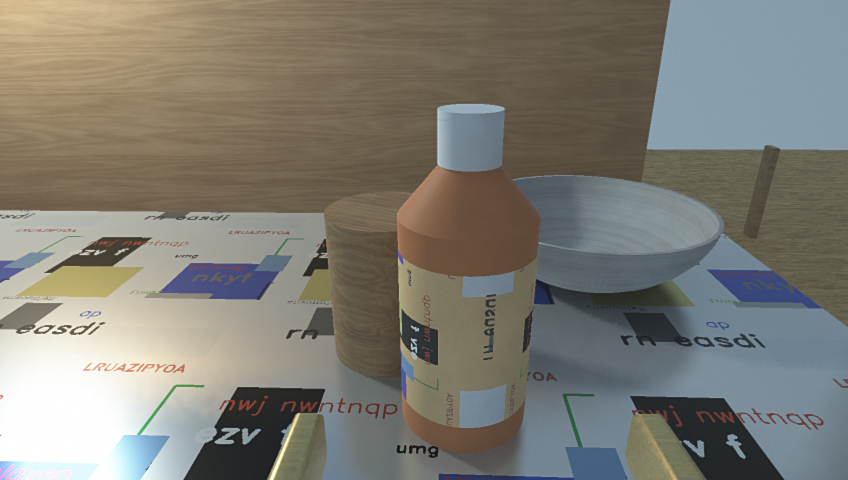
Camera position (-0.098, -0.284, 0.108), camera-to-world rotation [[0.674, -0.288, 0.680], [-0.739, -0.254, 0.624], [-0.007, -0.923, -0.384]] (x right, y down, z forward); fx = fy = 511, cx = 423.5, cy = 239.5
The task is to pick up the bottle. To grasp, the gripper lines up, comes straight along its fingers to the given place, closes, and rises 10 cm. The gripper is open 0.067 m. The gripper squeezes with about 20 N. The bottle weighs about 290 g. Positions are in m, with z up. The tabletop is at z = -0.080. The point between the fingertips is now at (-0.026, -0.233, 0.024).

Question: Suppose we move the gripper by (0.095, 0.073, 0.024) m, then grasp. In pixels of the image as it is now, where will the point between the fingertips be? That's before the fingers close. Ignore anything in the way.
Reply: (476, 180)

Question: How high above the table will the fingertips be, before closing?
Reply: 0.128 m

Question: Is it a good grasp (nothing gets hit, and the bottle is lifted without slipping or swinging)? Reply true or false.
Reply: false

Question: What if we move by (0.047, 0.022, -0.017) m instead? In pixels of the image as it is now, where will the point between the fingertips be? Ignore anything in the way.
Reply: (506, 362)
